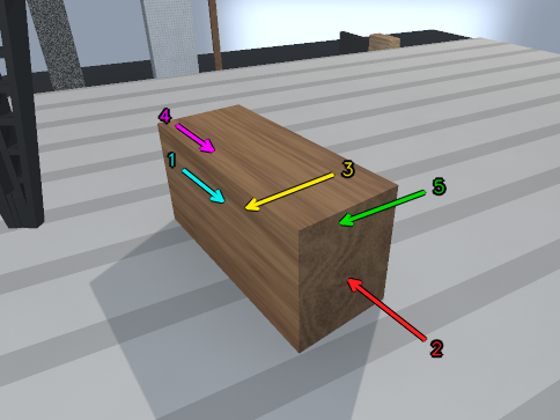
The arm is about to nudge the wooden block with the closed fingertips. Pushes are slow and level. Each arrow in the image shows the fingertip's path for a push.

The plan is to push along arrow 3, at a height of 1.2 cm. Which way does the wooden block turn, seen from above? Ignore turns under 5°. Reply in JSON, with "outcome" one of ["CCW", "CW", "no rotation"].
{"outcome": "CCW"}
